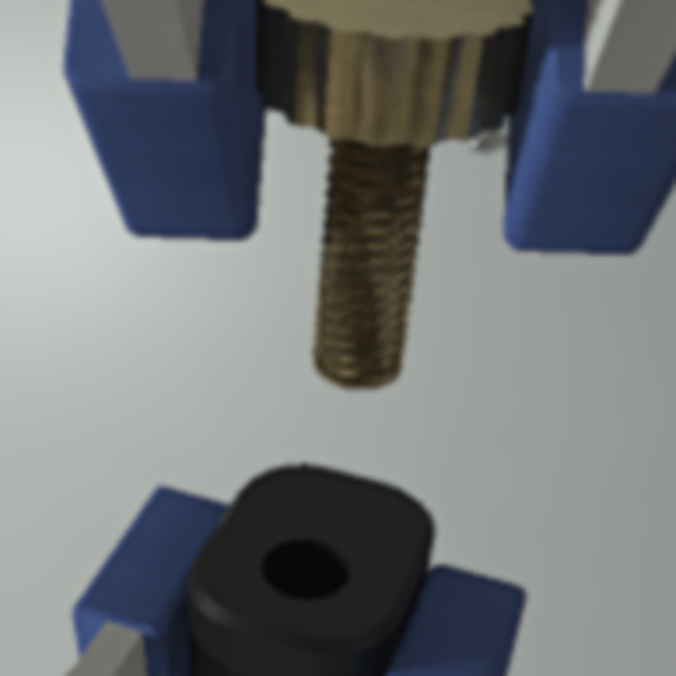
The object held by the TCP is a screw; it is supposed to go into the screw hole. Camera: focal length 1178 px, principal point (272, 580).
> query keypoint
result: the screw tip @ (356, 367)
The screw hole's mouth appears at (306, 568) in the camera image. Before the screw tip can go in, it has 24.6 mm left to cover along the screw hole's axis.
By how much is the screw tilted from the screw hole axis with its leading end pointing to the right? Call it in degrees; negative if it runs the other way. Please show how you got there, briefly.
Leading end at (356, 367)
20 mm back along its center line: (380, 137)
If it were straight, that would be at (378, 138)
The difference has a component of 1.9 px to the right
At about 13.51 px/mm, that's 1.9 / 13.51 = 0.1 mm
Its tail end leans asin(0.1 / 20) = 0° that way
Final answer: 0
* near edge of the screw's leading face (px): (355, 392)
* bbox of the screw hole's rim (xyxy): [260, 538, 351, 600]
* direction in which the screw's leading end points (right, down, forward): [-0.04, 0.73, 0.68]
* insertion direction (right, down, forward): [-0.03, 0.72, 0.69]
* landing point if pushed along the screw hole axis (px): (336, 575)
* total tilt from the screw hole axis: 1°
